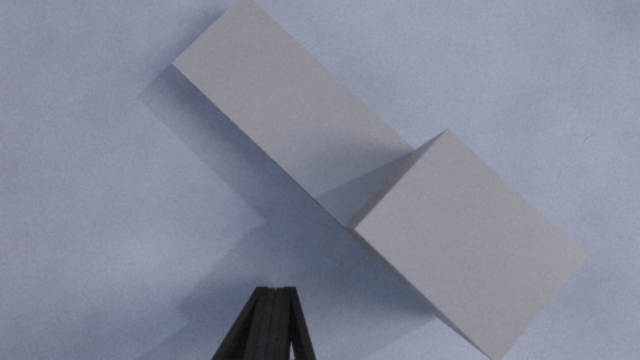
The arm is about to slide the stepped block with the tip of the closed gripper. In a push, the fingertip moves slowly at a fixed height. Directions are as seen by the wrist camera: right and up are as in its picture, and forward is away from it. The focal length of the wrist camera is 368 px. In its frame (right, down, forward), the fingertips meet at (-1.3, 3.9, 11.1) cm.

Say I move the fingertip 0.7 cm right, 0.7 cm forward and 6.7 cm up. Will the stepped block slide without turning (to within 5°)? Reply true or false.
false

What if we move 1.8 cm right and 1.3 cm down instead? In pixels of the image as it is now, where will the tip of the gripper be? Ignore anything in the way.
(337, 351)

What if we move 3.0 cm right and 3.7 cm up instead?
(375, 188)

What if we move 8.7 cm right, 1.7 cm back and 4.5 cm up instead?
(607, 155)
